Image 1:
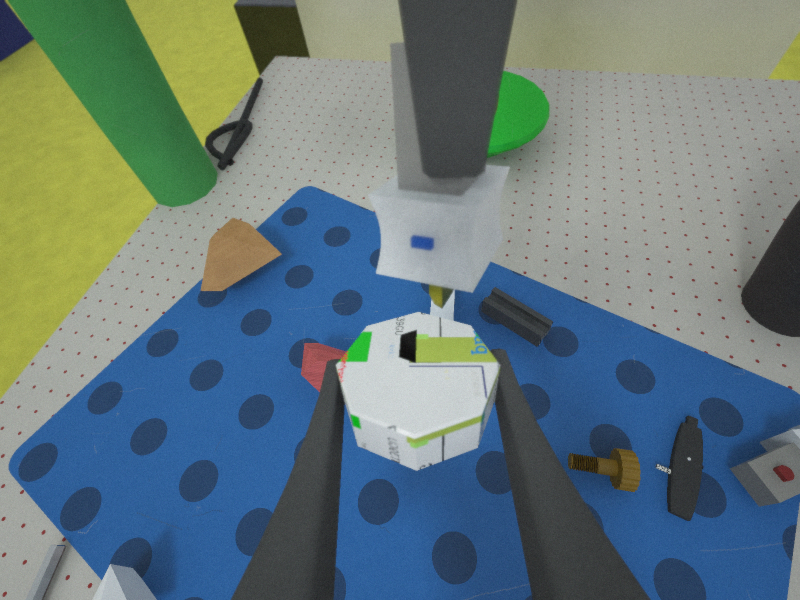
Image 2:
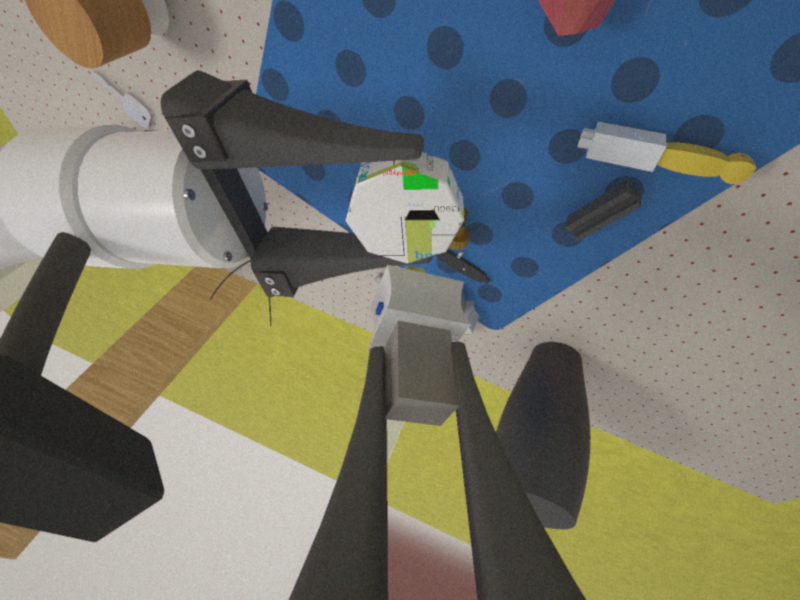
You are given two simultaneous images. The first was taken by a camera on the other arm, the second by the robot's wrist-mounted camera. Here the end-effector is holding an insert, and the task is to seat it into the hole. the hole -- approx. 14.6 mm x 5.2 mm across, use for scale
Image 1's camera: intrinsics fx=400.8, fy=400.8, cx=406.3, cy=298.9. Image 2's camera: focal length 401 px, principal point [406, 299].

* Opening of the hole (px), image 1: [407, 345]
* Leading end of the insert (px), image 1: [442, 299]
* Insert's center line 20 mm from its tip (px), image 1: [443, 230]
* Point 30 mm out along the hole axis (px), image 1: [402, 263]
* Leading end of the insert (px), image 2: [414, 269]
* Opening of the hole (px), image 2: [422, 215]
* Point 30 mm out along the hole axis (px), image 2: [419, 267]
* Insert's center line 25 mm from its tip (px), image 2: [416, 320]
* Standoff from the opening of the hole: 20.2 mm
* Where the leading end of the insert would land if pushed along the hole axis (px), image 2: [416, 235]
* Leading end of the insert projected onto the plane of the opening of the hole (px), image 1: [442, 351]

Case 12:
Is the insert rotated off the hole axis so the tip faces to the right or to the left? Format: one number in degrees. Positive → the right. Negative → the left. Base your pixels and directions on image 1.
0

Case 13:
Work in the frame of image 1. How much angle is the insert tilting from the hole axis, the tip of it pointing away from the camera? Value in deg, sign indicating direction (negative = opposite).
-5

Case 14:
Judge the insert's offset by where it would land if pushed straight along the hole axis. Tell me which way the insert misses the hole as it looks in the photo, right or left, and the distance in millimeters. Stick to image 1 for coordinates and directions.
Right, 10.4 millimeters

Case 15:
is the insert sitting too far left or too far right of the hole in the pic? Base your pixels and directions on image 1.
too far right

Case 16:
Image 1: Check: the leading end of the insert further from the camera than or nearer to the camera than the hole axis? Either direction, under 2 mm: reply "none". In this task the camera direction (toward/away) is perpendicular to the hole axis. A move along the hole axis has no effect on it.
Nearer

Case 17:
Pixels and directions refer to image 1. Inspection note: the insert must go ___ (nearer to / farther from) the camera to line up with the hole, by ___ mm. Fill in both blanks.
Farther from, 3.0 mm

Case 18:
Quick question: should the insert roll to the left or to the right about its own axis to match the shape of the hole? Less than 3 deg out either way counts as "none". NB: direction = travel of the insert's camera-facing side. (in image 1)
Right

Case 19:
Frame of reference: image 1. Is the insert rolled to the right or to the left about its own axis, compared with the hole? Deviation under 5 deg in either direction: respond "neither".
Left

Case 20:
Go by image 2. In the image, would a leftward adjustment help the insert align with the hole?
No

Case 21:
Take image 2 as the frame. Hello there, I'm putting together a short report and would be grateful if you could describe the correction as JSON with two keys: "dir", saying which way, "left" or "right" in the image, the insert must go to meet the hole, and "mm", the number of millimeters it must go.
{"dir": "right", "mm": 1.9}

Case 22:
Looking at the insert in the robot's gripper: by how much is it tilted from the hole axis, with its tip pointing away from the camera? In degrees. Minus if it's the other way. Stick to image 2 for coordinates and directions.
0
